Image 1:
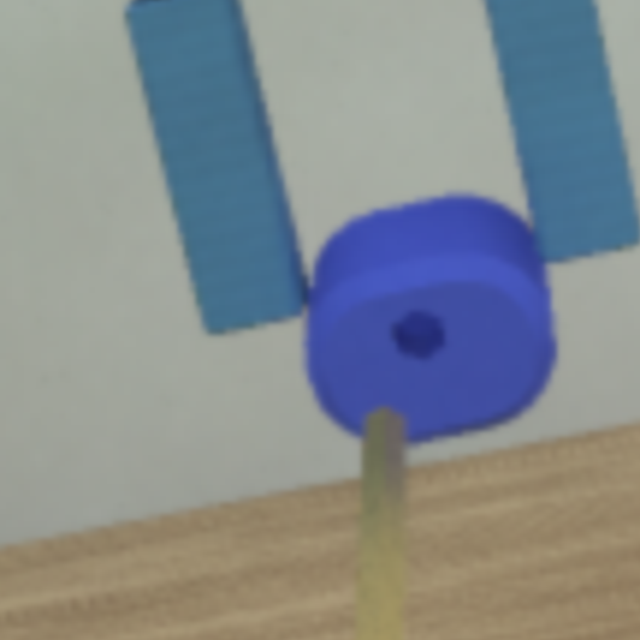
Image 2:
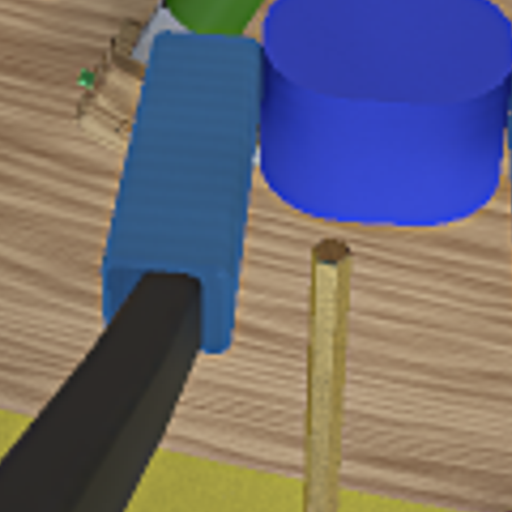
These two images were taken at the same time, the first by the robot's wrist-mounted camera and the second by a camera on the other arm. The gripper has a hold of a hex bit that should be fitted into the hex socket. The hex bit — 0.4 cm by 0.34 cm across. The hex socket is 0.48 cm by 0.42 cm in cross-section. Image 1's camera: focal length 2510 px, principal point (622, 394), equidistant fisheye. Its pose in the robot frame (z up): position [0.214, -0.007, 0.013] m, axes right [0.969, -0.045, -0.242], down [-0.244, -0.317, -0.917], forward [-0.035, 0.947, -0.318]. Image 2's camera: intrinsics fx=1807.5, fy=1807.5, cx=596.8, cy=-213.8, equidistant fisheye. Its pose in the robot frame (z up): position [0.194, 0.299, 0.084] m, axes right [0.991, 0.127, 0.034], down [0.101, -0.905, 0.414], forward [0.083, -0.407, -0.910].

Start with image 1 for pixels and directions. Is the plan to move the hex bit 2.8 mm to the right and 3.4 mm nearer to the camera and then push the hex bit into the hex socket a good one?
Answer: No. Turn the hex bit 17° anticlockwise, as seen from its back end. Then make that move, and guide it straight in.
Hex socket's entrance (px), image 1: (419, 335)
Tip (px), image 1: (384, 426)
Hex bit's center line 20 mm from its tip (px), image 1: (381, 542)
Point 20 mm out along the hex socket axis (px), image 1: (419, 437)
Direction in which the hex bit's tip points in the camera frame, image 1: [-0.07, -0.42, 0.91]
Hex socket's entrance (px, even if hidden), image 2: (374, 190)
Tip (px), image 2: (331, 250)
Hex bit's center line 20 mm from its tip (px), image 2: (325, 383)
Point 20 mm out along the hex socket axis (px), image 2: (364, 335)
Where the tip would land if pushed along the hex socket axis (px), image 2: (336, 167)
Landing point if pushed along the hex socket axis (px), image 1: (386, 371)
